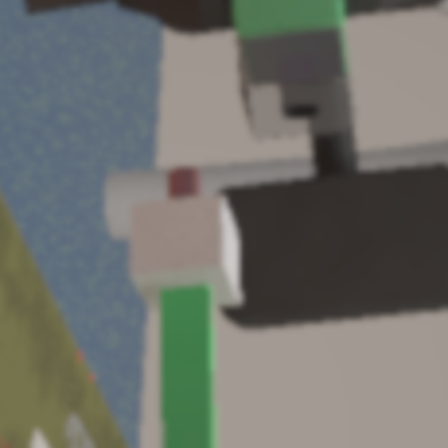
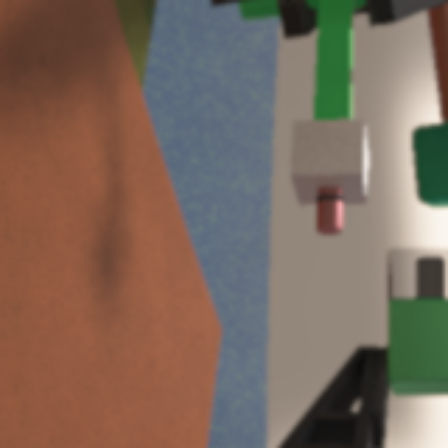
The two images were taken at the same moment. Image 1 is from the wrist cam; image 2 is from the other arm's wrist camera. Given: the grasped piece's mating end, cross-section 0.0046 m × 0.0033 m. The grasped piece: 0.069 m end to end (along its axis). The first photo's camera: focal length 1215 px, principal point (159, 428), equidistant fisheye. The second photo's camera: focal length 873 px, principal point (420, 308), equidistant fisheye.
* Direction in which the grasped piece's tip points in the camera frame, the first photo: [-0.01, -0.94, 0.33]

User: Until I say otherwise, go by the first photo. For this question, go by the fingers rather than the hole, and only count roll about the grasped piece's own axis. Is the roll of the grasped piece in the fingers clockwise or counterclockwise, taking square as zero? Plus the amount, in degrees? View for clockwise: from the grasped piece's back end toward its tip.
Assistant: Hard to tell from this view: somewhere between 9° clockwise and 42° counterclockwise. A closer look or another angle would help.

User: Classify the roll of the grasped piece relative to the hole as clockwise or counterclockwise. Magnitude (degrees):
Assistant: Can't tell exactly from this view: probably between 27° clockwise and 24° counterclockwise. I'd look again from closer, or from another side.
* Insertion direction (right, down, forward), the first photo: [-0.03, -0.95, 0.30]
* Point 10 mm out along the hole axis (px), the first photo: (306, 174)
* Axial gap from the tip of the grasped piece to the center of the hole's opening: 2.6 mm
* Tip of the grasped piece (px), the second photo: (329, 231)

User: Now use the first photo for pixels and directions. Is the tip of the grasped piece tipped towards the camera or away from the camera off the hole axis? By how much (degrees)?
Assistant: 2° away
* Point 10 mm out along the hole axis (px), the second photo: (430, 209)

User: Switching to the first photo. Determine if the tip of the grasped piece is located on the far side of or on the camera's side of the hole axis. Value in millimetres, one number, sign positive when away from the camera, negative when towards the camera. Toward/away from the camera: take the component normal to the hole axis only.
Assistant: +10.2

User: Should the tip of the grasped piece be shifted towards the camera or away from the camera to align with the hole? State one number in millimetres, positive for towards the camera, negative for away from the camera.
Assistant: +10.2

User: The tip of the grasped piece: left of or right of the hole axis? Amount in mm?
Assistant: 16.8 mm left

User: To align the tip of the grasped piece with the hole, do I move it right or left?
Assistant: Right
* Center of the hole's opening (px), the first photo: (300, 111)
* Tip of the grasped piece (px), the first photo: (184, 171)
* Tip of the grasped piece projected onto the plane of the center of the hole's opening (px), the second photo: (328, 245)

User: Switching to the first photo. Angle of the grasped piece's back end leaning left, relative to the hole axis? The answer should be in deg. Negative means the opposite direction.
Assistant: +1

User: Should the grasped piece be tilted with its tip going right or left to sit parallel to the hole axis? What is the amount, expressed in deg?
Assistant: 1° left
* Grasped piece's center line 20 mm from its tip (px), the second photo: (331, 132)
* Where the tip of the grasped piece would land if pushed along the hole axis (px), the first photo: (183, 156)
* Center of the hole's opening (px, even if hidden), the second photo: (430, 259)
